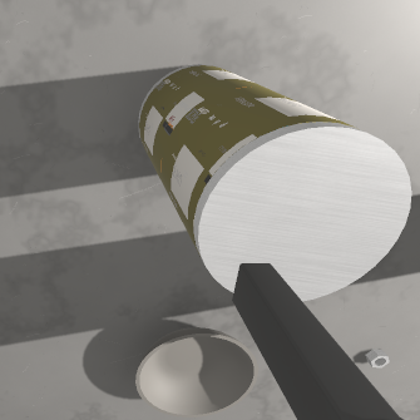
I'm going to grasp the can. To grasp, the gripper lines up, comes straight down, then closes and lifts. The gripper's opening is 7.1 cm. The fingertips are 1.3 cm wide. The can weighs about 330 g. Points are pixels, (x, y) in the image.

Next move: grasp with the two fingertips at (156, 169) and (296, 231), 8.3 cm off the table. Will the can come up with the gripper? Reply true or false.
true
